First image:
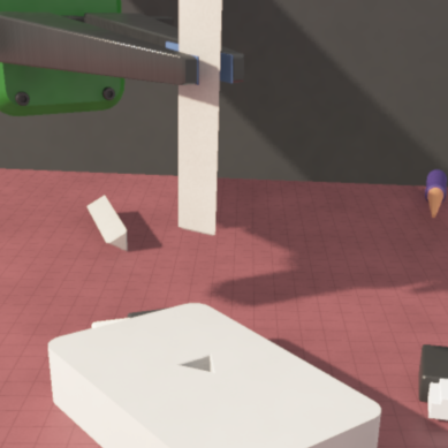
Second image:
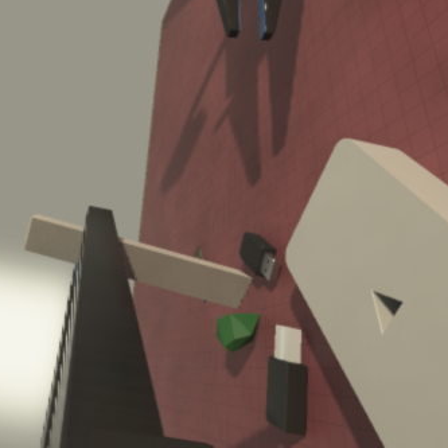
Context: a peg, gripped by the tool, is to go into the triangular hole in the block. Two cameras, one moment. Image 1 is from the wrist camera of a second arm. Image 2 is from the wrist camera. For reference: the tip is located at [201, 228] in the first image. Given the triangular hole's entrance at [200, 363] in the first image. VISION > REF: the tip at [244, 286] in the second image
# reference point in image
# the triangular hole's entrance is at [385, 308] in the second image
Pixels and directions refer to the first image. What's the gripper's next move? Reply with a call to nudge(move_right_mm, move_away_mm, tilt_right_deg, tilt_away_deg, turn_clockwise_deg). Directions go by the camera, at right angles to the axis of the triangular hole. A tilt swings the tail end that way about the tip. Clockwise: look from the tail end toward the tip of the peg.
nudge(-0.5, -1.1, -1, 5, 0)
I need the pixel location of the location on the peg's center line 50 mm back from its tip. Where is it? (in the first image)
[204, 65]
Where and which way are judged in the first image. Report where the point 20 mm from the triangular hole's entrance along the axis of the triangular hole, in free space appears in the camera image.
[200, 310]
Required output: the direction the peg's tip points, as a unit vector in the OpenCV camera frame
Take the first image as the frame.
[-0.09, 0.85, 0.52]
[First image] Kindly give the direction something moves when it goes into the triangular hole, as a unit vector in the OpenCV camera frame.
[-0.06, 0.90, 0.44]
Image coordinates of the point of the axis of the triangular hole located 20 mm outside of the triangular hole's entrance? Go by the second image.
[327, 297]
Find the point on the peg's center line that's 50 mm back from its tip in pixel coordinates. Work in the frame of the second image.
[91, 243]
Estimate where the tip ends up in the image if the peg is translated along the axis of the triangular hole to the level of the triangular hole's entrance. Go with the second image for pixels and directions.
[384, 312]
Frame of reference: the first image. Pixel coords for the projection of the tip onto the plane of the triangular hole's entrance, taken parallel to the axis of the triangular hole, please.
[202, 362]
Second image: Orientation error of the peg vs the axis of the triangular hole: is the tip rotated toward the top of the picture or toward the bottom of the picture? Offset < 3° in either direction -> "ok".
down
